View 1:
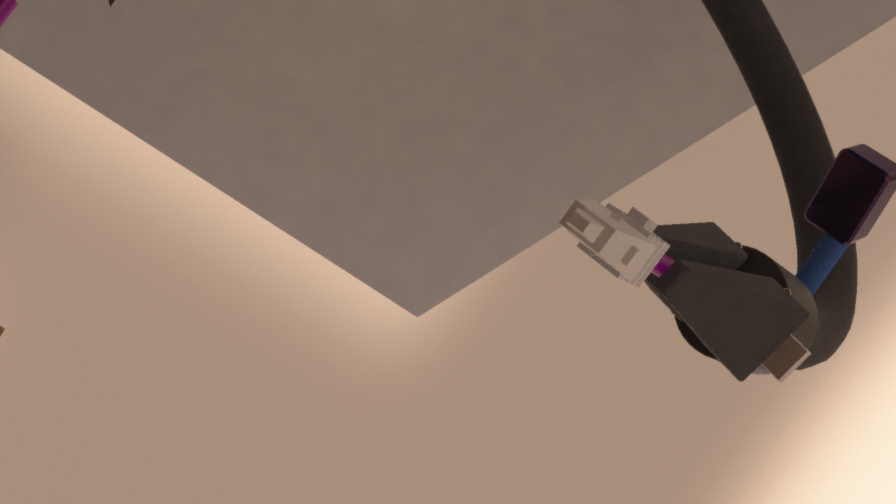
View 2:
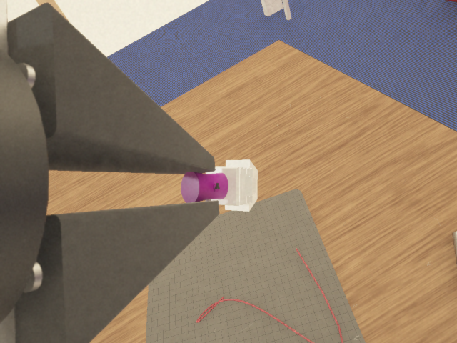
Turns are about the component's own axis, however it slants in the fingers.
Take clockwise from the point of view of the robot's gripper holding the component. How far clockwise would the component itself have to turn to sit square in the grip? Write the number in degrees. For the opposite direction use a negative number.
-8
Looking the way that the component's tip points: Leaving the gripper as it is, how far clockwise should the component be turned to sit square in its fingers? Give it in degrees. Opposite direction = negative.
-8
